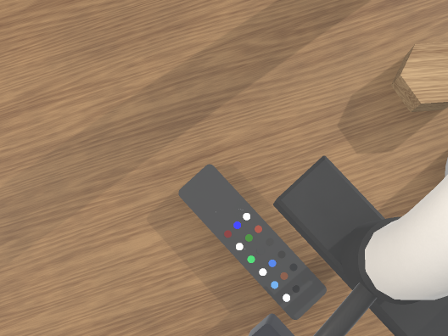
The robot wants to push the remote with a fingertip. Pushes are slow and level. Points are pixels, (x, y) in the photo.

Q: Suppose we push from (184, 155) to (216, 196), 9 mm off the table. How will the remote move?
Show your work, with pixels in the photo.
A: In the photo, it goes mostly down.
The center of mass is at (251, 241).
The push's line passes through the center of mass.
Pushing down, through the center of mass, slides it with almost no turn.
Answer: It slides along with almost no turn.
